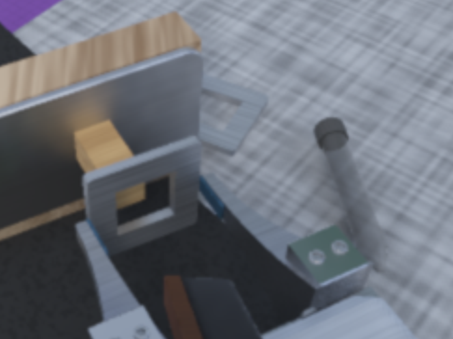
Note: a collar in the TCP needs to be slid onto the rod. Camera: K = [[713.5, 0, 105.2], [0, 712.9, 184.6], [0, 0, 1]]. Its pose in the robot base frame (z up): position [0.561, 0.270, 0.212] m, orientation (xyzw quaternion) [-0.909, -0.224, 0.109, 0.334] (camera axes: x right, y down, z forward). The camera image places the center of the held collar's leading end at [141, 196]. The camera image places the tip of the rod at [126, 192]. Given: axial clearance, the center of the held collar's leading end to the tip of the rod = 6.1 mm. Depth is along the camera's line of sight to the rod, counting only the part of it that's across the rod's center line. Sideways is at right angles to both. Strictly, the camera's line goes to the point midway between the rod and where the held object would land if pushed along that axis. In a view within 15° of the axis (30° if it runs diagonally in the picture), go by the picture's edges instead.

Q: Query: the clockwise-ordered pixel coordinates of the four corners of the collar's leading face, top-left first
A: [81, 174], [196, 133], [191, 215], [90, 254]

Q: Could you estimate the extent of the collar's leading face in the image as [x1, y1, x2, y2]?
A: [81, 133, 196, 254]

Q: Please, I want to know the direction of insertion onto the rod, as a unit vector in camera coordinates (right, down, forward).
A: [-0.41, -0.67, 0.61]

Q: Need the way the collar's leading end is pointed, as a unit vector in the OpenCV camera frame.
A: [-0.41, -0.65, 0.64]

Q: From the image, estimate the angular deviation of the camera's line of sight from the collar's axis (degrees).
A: 52°

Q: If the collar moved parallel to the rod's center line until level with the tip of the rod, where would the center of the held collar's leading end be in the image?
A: [133, 185]

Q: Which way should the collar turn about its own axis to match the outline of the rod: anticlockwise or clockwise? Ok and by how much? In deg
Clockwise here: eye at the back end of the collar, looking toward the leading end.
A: Anticlockwise, 1°

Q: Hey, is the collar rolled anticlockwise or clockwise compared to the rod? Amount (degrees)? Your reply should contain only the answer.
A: Clockwise, 1°

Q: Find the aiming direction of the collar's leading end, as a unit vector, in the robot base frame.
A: [-0.80, 0.60, -0.04]

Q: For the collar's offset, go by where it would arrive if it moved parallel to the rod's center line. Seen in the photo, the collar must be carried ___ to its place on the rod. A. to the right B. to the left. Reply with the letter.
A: B

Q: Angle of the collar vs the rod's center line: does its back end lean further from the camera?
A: No

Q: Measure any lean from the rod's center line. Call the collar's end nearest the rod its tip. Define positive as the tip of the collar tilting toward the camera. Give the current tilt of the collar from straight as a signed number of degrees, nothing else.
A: -2

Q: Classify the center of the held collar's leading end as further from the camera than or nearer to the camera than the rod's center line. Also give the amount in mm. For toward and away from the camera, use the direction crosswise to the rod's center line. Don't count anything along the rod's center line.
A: Nearer, 1 mm

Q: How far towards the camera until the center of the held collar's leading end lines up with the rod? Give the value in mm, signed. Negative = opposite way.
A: -1

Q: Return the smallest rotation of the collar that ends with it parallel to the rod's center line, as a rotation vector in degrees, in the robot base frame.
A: [1, 2, 0]
